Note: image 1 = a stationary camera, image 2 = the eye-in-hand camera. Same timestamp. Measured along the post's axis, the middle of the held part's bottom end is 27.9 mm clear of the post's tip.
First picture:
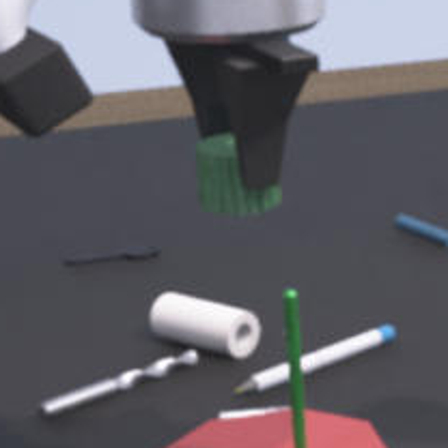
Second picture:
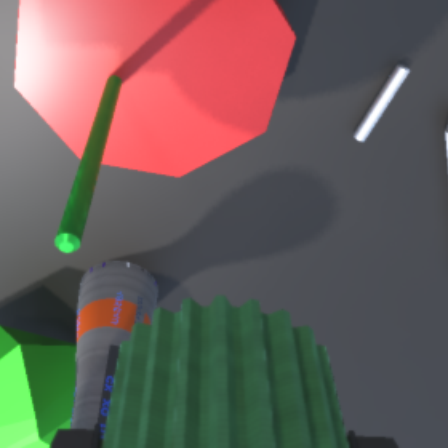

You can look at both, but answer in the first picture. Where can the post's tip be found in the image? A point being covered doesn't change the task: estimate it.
(289, 291)
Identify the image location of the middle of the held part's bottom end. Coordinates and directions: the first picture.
(240, 201)
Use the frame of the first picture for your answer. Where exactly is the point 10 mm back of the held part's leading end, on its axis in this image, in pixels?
(238, 176)
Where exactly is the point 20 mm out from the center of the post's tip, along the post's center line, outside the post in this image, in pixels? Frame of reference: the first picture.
(286, 239)
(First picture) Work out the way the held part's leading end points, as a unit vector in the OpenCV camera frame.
[0.01, 0.92, 0.40]
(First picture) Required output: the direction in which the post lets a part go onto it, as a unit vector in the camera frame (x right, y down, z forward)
[0.01, 0.93, 0.36]
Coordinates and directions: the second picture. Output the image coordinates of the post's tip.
(66, 247)
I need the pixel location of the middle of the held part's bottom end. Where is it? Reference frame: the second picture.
(222, 372)
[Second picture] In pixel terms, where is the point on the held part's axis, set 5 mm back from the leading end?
(223, 409)
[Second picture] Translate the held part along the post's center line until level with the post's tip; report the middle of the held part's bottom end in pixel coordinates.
(214, 228)
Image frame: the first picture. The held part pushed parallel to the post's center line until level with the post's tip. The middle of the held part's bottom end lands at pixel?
(246, 271)
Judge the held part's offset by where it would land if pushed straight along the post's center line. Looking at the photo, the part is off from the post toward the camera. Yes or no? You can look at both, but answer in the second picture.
Yes
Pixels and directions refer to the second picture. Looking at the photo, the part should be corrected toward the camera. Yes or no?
No
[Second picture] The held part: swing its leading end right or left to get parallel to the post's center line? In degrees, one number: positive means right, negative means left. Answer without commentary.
-2
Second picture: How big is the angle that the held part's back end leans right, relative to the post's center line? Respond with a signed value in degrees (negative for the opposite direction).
-2
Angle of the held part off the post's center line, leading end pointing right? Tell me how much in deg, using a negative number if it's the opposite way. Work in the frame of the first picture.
0
